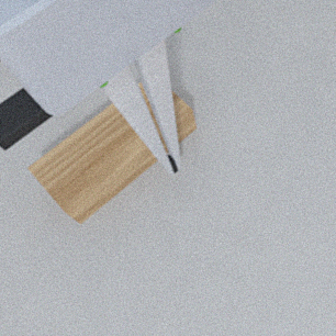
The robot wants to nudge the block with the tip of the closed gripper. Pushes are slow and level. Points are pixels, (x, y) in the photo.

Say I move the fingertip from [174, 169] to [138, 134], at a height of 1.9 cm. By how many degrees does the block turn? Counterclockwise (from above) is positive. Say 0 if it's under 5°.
14
